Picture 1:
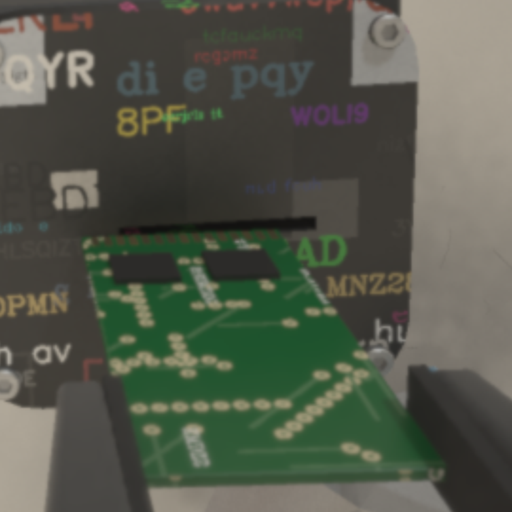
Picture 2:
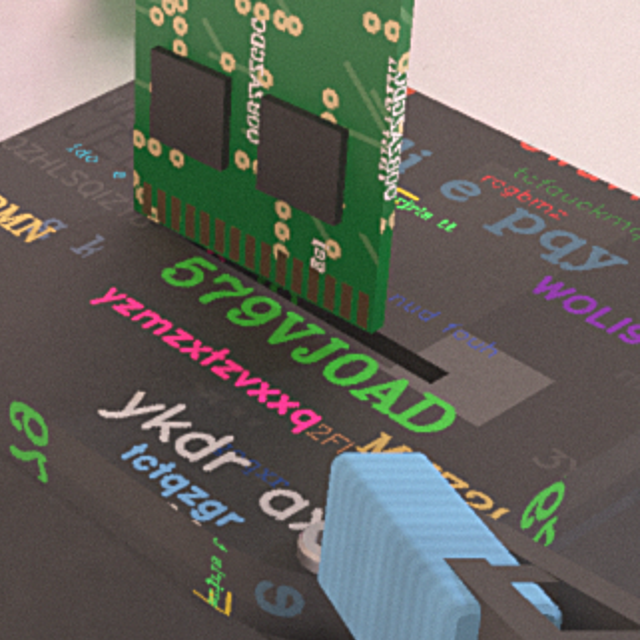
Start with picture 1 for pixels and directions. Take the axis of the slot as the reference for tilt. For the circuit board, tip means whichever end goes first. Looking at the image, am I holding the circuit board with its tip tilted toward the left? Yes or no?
No
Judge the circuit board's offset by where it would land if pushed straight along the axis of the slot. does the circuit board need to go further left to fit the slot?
no
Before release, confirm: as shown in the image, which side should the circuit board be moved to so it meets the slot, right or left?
Right
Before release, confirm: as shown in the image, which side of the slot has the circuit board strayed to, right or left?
Left
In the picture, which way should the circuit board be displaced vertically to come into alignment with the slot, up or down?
Up
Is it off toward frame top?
No
